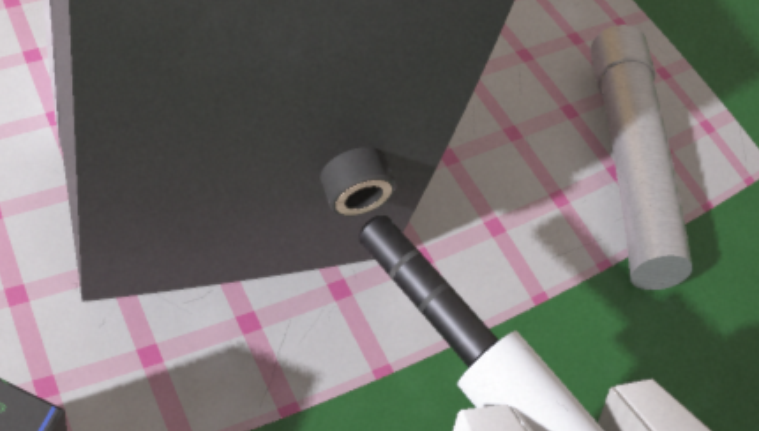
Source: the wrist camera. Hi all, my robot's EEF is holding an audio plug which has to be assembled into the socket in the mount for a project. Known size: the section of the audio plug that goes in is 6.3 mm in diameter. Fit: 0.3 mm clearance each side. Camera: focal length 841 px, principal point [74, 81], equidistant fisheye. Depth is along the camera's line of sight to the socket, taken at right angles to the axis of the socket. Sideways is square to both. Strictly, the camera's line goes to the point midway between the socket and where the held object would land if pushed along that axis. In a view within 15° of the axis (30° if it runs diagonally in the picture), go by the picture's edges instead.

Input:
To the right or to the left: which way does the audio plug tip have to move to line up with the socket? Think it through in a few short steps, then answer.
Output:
Tip at [370, 225], socket at [363, 197]
Gap along the axis ≈ 5.3 mm
Pushed straight in, it lands at [360, 199]
Its miss has a component of 3.6 px to the left
Scale that way ≈ 5.89 px/mm
Offset = 3.6 / 5.89 = 0.6 mm
=> Right
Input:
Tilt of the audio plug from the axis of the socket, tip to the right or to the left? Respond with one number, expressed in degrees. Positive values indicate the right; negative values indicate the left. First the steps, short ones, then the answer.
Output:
Tip at [370, 225]
30 mm back along its center line: [487, 358]
If it were straight, that would be at [425, 391]
The difference has a component of 70.0 px to the right
At about 6.59 px/mm, that's 70.0 / 6.59 = 10.6 mm
Its tail end leans asin(10.6 / 30) = 21° that way, so its tip points to the left
=> -21
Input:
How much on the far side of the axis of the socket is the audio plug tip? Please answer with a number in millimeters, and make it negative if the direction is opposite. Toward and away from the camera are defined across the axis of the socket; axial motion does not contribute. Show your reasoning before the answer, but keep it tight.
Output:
Tip at [370, 225], socket at [363, 197]
Gap along the axis ≈ 5.3 mm
Pushed straight in, it lands at [360, 199]
Its miss has a component of 0.1 px further from the camera
Scale that way ≈ 2.83 px/mm
Offset = 0.1 / 2.83 = 0.0 mm
=> 0.0
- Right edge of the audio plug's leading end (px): [380, 216]
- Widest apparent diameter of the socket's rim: 41 px
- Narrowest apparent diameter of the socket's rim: 20 px
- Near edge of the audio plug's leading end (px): [368, 220]
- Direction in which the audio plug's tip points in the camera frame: [-0.45, -0.60, 0.66]
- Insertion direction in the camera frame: [-0.11, -0.74, 0.66]
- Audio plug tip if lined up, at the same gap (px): [373, 223]
